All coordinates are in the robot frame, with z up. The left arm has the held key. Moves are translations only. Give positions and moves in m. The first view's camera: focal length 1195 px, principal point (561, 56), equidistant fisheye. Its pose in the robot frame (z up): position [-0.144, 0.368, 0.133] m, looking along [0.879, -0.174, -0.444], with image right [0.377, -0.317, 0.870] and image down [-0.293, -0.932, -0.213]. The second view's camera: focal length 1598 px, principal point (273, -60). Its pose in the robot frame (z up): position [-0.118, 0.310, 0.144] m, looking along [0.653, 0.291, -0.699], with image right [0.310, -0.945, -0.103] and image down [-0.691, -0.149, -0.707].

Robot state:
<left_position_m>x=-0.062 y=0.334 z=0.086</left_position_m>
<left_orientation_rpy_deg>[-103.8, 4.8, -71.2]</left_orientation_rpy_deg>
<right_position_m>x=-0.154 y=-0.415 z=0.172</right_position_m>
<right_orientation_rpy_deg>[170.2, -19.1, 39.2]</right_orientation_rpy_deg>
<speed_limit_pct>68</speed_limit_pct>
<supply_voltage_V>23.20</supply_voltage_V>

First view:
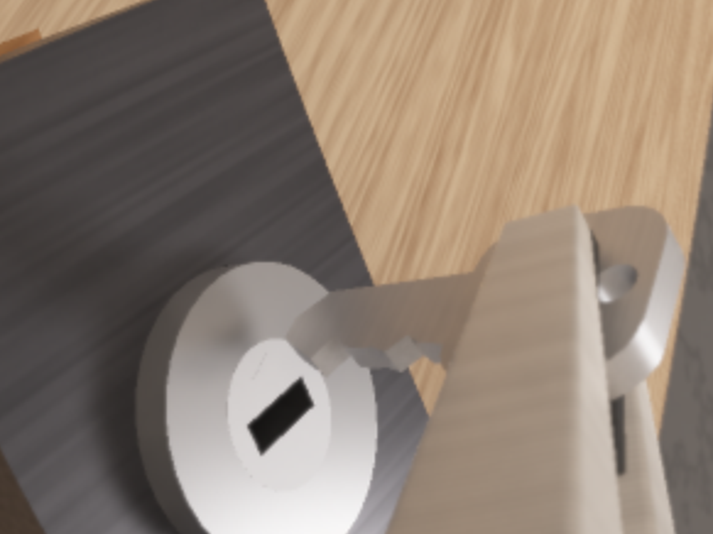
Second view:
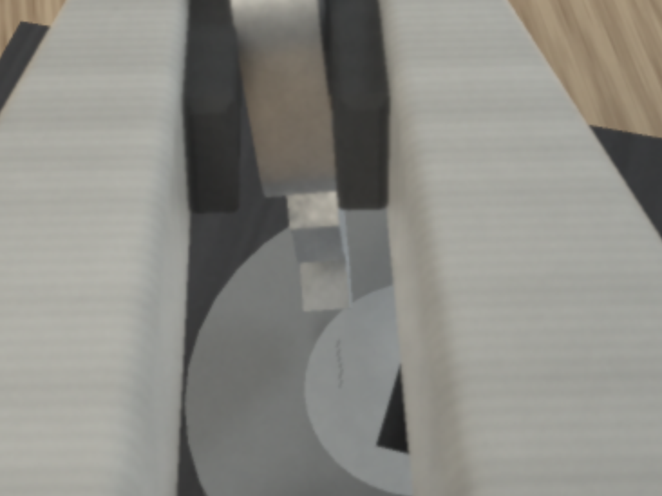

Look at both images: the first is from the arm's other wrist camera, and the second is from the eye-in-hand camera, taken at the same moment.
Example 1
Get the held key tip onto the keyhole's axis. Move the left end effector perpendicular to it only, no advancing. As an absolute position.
x=-0.065 y=0.327 z=0.086
